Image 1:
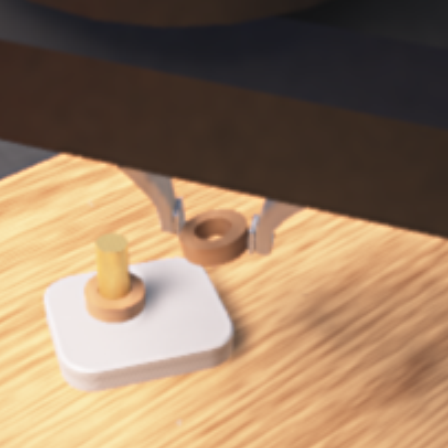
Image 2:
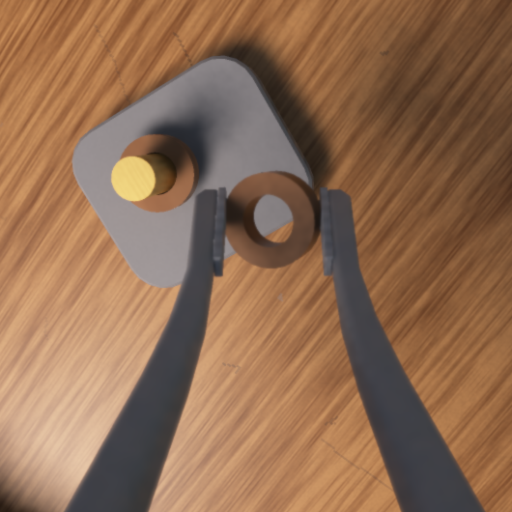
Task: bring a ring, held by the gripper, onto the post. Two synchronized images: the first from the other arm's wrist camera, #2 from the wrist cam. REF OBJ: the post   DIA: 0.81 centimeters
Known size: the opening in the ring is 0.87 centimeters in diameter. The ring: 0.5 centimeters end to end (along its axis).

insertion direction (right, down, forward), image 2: [0.07, -0.19, 0.98]
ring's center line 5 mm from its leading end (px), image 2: (268, 221)
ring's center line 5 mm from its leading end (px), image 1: (212, 228)
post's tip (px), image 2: (133, 178)
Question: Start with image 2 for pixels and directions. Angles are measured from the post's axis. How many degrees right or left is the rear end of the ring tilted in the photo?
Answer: 13° left.
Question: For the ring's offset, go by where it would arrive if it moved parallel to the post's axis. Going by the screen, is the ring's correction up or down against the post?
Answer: The correction is up on the screen.
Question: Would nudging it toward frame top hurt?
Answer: No
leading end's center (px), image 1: (216, 246)
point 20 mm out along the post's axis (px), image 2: (92, 188)
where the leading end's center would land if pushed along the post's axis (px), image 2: (282, 211)
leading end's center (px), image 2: (277, 217)
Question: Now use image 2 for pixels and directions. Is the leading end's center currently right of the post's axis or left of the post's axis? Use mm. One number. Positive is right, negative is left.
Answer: +27
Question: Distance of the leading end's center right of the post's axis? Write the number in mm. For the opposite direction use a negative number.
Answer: +27
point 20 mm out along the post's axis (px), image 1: (107, 173)
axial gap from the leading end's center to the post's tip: 8 mm
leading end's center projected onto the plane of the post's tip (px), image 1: (215, 273)
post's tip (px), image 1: (111, 242)
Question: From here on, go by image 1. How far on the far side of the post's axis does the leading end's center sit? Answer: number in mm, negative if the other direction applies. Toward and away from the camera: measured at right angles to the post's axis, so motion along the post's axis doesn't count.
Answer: -13
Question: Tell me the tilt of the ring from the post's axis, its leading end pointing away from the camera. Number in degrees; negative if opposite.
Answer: -3
